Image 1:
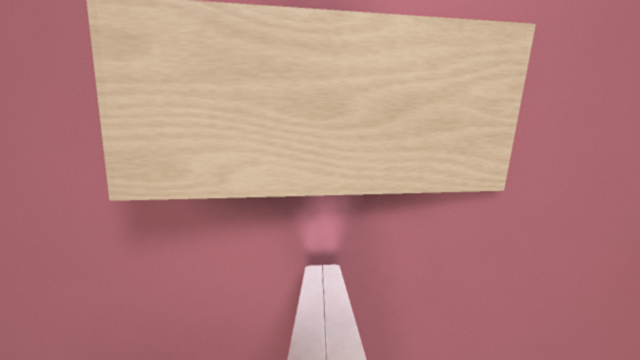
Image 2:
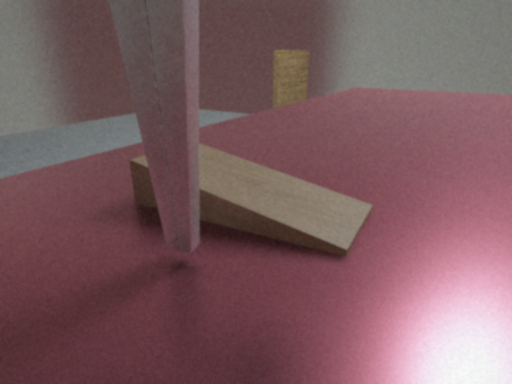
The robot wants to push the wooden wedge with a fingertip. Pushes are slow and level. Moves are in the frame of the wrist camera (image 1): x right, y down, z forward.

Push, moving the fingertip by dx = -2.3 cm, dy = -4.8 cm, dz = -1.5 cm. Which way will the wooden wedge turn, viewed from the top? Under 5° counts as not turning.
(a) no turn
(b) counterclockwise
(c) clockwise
c
